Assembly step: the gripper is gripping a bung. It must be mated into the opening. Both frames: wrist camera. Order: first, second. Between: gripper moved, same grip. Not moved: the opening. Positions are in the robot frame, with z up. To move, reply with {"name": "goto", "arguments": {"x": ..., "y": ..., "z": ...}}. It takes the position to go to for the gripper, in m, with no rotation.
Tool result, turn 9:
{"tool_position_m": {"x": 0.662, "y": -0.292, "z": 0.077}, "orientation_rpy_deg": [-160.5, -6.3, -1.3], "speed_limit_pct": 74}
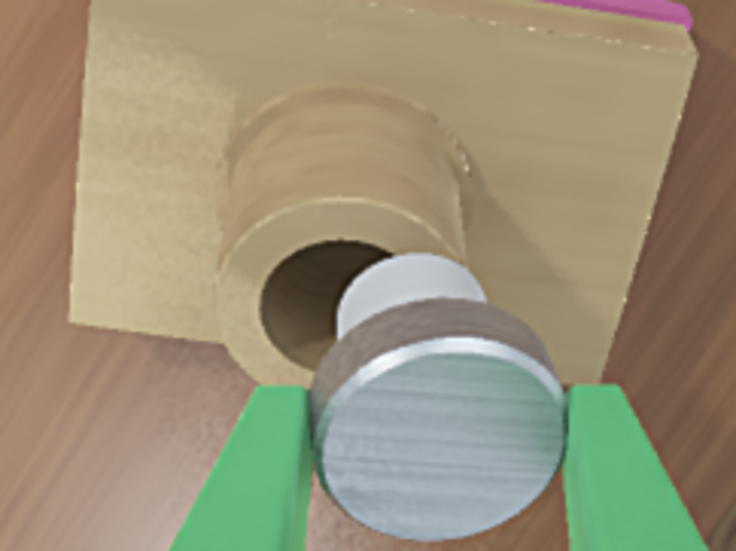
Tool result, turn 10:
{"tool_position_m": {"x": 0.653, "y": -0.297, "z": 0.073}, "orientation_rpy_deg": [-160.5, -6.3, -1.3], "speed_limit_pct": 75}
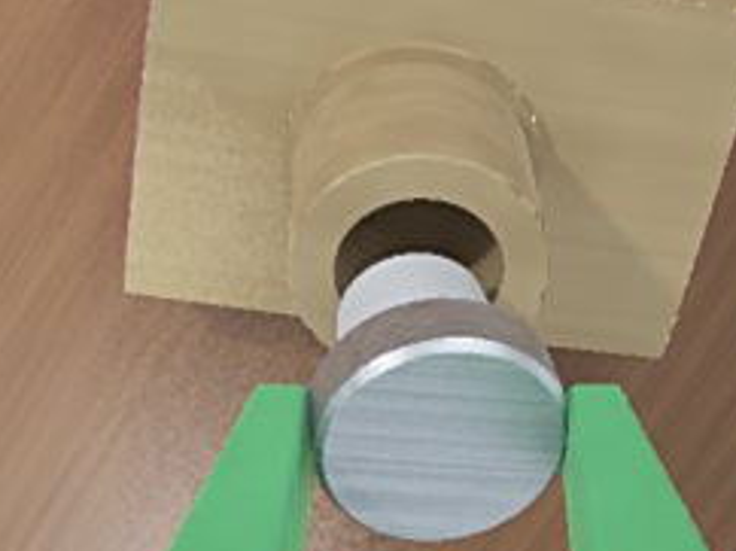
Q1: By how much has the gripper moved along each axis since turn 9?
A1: {"x": -0.009, "y": -0.005, "z": -0.004}
